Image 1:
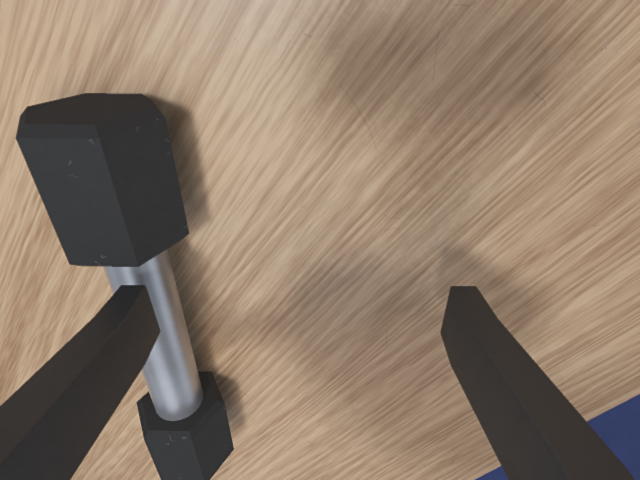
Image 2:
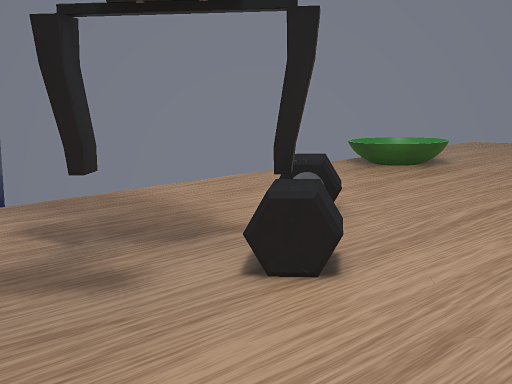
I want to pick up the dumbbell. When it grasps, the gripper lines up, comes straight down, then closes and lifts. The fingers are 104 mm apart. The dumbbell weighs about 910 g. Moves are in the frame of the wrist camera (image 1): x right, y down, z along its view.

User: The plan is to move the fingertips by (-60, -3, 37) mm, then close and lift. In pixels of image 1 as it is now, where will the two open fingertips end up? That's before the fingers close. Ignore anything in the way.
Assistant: (54, 287) and (284, 288)

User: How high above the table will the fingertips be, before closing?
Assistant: 10 mm

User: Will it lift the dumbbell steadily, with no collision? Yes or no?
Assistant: Yes
